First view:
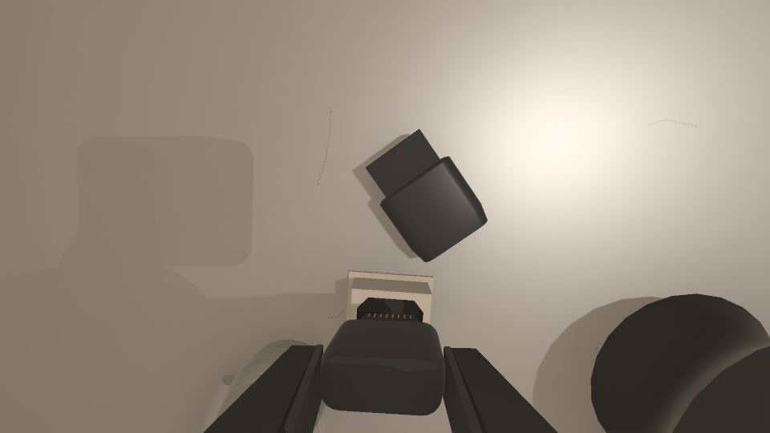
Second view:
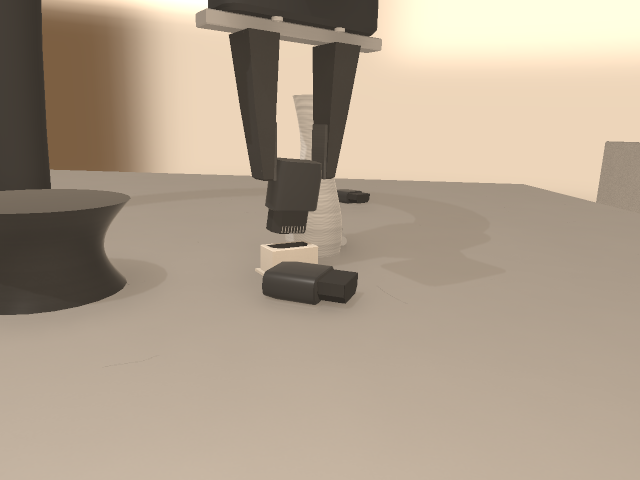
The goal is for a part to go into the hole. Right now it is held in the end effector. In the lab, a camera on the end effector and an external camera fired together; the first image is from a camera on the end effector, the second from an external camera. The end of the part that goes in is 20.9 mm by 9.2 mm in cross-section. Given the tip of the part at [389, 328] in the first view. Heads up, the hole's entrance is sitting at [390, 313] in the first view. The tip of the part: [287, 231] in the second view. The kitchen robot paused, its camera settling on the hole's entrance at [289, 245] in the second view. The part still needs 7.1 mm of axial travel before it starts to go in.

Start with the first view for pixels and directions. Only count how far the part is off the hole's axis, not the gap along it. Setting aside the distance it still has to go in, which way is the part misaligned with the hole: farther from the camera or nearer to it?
Farther

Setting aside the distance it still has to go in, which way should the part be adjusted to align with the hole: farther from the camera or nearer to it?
Nearer

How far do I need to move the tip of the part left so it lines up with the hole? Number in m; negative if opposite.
-0.0002

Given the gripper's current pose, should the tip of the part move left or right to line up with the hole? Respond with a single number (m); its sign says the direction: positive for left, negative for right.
-0.0002

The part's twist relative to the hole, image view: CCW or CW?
CCW

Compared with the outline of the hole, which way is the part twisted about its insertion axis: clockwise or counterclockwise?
It's twisted counterclockwise.

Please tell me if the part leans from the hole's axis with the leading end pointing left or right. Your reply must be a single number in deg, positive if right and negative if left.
4

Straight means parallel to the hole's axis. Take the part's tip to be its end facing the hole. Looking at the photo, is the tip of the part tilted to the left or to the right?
To the right.

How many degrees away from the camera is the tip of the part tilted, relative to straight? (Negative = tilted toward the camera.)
7°

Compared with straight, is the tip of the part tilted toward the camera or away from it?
The tip is tilted 7° away from the camera.
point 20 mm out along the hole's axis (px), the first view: [391, 342]
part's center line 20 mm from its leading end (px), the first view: [385, 353]
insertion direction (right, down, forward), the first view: [0.02, -0.14, 0.99]
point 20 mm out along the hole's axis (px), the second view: [290, 207]
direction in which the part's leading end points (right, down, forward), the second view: [-0.15, 0.95, 0.27]
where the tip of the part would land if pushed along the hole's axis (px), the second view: [287, 244]
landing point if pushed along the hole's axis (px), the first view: [389, 319]

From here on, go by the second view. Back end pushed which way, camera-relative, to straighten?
Away from the camera.

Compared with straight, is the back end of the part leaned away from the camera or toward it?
Toward the camera
